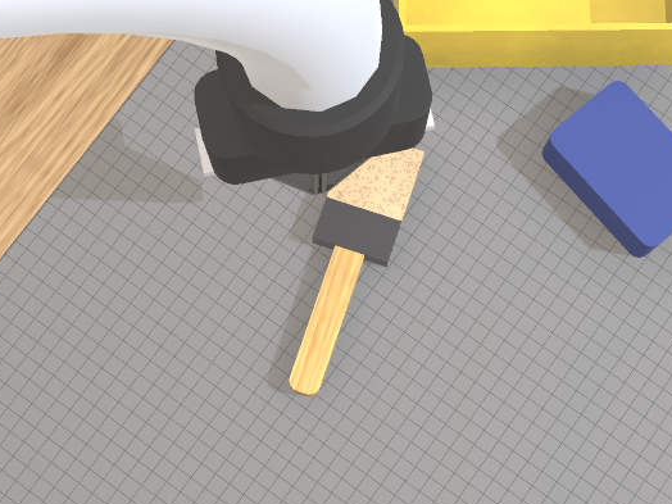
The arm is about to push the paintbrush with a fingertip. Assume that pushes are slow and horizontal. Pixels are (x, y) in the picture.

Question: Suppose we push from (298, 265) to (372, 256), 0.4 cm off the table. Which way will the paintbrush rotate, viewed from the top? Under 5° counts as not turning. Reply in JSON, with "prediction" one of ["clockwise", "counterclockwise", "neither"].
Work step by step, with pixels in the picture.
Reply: In the picture, it goes mostly right.
The center of mass is at (353, 243).
The push's line passes below the center of mass.
Pushing right, below the center of mass, turns it counterclockwise.
Answer: {"prediction": "counterclockwise"}
